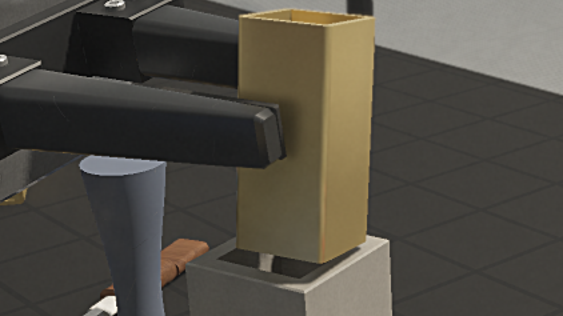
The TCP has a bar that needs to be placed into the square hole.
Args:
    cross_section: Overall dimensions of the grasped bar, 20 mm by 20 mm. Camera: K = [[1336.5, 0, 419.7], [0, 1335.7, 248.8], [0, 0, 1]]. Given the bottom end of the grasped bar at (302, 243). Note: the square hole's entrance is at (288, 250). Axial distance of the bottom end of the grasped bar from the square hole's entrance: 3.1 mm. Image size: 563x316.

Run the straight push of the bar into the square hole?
No. Tilt the bar's back end 5° to the left and 6° toward the viewer, pivoting on its tip. Twist it 7° clockwise, as seen from its back end. Move the bar 2.8 mm to the left and 4.3 mm away from the viewer. Then push it straight in.

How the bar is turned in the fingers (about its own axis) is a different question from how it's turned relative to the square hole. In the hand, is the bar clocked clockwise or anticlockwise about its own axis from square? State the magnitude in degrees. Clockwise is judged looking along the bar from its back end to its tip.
Anticlockwise, 7°

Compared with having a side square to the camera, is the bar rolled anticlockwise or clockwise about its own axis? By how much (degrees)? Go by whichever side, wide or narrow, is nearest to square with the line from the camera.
Clockwise, 29°
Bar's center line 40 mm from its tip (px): (307, 44)
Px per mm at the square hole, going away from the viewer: 1.9
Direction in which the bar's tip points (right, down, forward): [-0.05, 0.96, 0.28]
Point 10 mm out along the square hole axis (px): (285, 205)
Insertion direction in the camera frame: [0.03, 0.92, 0.39]
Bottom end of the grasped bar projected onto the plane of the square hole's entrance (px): (302, 257)
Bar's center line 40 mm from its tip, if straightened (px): (289, 49)
